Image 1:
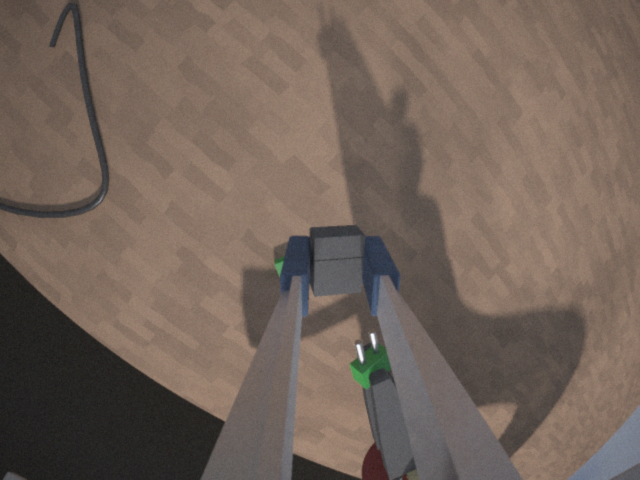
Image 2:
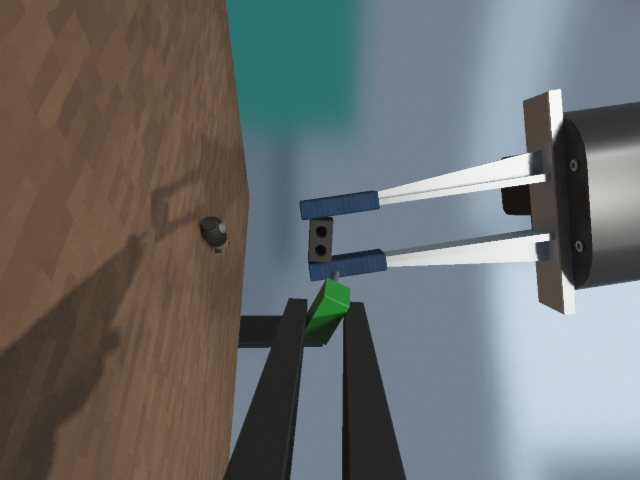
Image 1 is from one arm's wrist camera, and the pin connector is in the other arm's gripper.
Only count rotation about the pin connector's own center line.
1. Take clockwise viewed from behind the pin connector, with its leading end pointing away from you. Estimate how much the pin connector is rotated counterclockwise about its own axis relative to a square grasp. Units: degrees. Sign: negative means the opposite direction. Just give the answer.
-23.4
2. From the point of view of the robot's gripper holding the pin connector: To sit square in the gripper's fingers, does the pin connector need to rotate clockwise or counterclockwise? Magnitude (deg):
23.4° counterclockwise
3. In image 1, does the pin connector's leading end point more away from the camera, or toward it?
toward
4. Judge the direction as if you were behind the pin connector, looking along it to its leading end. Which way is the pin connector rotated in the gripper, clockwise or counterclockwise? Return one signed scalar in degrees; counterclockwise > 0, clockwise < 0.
-23.4
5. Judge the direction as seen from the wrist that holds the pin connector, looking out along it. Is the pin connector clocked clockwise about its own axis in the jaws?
yes
